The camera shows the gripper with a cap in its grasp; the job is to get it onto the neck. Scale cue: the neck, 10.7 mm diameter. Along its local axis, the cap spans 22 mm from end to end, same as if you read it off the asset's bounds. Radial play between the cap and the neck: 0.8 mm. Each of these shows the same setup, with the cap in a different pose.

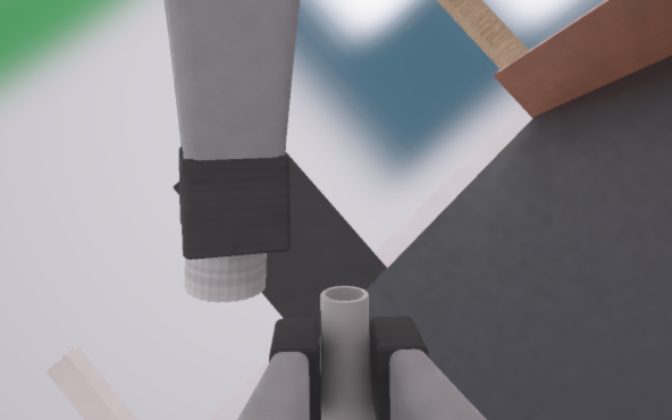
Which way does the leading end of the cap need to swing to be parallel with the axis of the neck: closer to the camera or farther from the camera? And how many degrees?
Closer, 3.9°

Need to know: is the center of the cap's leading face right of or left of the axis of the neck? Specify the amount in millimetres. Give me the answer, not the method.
Left, 25.6 mm

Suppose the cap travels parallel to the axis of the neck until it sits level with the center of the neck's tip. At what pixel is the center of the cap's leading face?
(226, 310)

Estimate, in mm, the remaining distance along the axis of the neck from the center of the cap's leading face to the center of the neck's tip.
5.2 mm

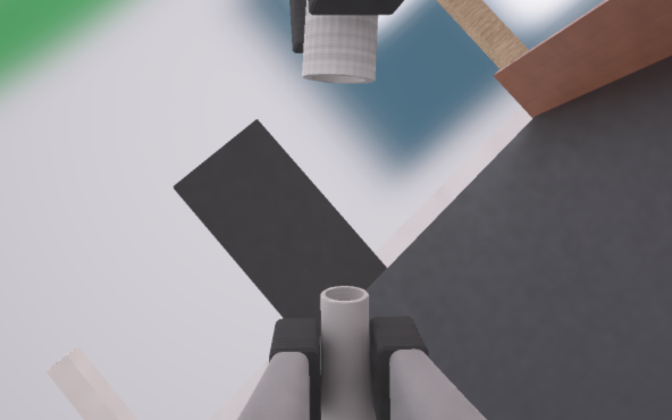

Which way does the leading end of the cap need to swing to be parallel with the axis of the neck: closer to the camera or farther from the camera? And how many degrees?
Farther, 4.2°

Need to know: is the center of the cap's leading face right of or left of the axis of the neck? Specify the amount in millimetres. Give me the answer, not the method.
Left, 0.7 mm

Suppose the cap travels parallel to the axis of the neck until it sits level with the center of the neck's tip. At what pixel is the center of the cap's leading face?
(341, 290)

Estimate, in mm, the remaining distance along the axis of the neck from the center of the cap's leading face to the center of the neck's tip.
48.2 mm

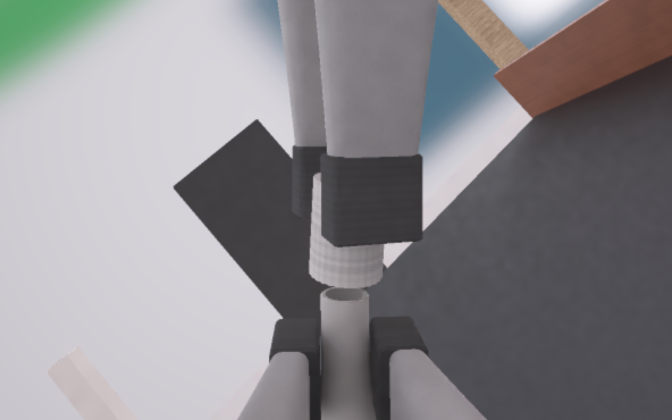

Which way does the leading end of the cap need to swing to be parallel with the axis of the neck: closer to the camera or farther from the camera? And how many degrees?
Closer, 5.4°

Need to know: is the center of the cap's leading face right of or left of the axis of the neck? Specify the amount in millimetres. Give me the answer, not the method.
Right, 0.3 mm

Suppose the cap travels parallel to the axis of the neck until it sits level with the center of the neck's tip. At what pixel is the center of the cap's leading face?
(345, 291)

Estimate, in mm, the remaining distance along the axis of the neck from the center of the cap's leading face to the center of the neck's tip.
4.3 mm

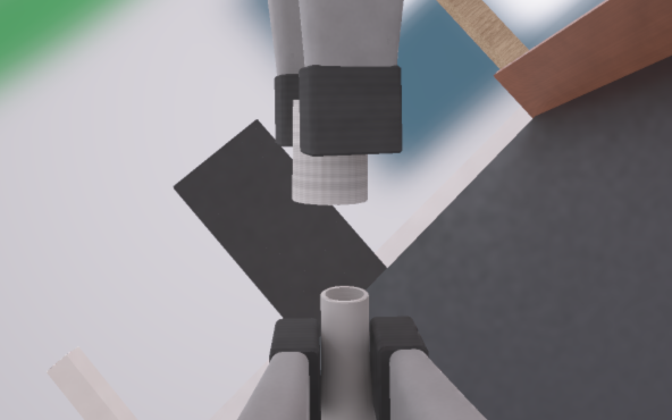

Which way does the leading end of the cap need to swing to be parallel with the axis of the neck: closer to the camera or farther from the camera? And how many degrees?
Farther, 1.6°

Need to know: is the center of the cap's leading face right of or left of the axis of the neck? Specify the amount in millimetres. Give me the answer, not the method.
Left, 2.9 mm

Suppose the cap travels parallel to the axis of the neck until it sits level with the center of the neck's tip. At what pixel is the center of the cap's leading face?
(331, 296)

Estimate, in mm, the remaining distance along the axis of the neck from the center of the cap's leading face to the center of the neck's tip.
21.5 mm

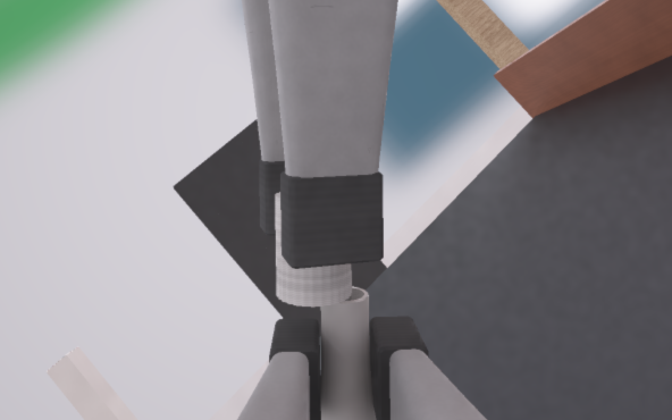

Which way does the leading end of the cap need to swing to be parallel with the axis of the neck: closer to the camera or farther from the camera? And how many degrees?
Closer, 0.3°

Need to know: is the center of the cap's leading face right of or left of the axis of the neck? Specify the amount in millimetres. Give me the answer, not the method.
Left, 6.8 mm

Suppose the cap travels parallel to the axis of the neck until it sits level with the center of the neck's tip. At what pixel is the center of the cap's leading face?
(314, 297)

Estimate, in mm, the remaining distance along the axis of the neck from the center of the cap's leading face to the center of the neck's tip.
1.0 mm

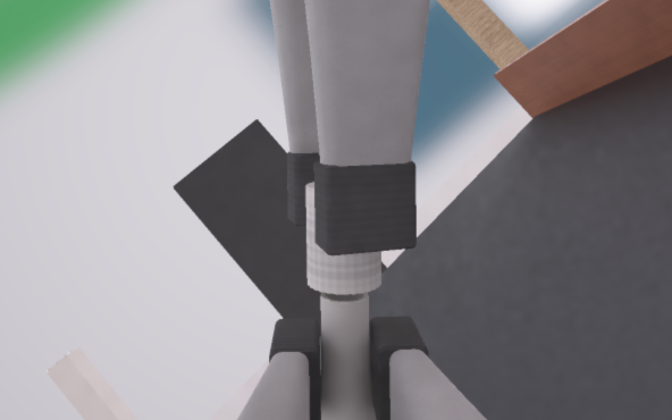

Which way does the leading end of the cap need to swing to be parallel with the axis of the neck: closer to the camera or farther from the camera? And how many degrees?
0.0°

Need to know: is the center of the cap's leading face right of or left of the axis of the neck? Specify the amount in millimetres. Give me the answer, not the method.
0.0 mm

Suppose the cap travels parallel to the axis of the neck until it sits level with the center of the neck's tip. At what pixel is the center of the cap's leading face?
(344, 293)

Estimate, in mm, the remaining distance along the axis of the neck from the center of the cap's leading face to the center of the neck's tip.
2.7 mm
